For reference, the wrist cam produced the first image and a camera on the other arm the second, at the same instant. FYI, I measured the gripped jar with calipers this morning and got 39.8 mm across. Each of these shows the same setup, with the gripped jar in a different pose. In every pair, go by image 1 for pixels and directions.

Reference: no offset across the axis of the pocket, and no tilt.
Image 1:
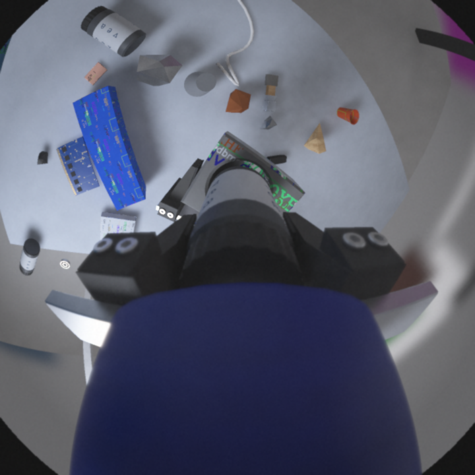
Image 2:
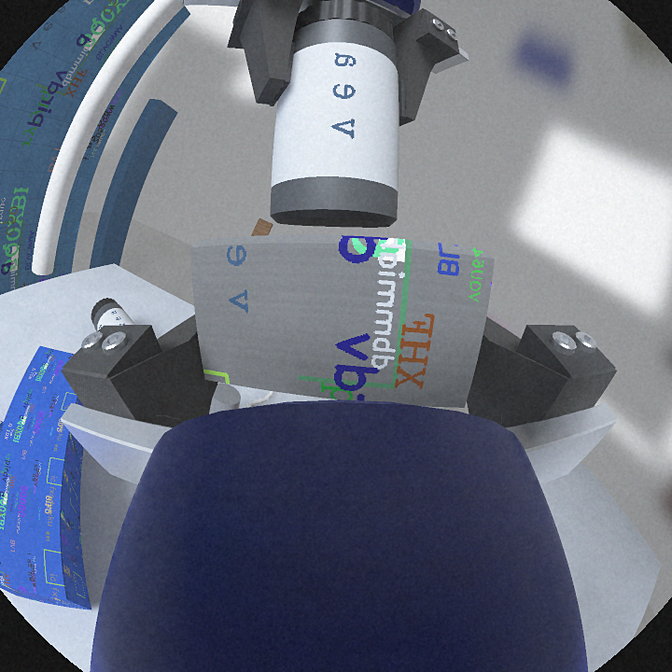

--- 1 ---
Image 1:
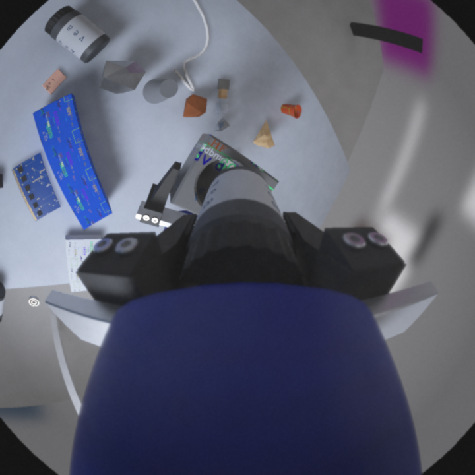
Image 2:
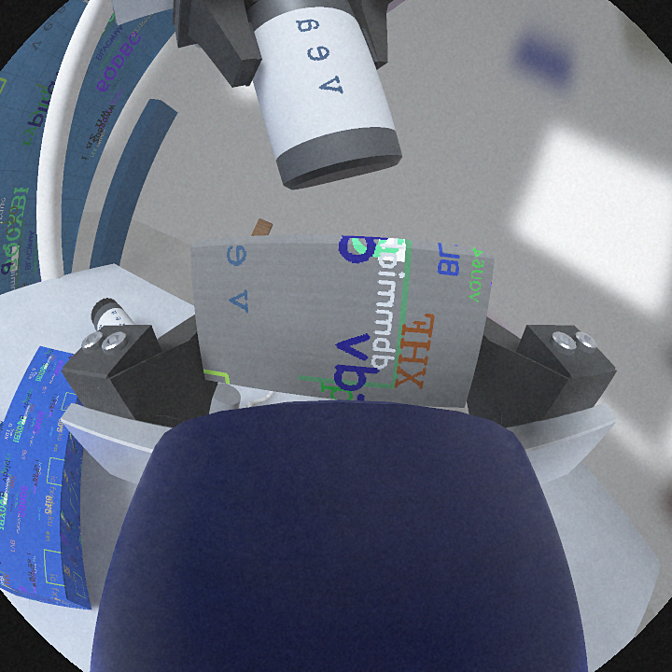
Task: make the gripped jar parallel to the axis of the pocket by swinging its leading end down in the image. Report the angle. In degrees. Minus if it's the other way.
1

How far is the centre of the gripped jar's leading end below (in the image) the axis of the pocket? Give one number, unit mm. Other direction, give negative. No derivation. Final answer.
-0.9
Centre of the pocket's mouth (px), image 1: (225, 187)
